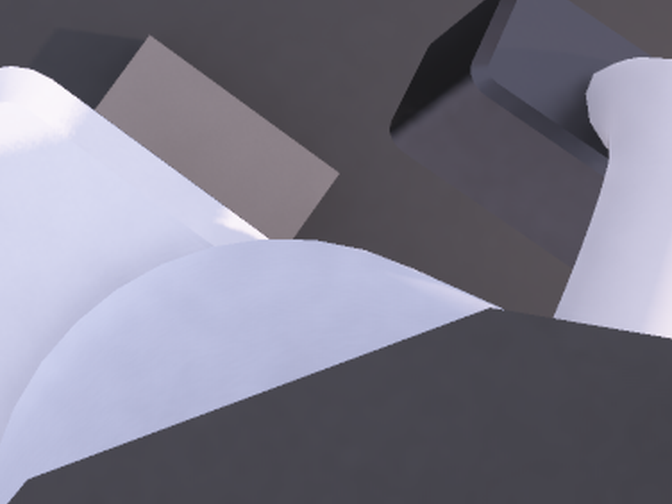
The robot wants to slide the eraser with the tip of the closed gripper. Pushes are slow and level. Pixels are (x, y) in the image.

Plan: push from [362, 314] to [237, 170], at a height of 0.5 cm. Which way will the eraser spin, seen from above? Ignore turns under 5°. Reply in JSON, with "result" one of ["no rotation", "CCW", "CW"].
{"result": "no rotation"}
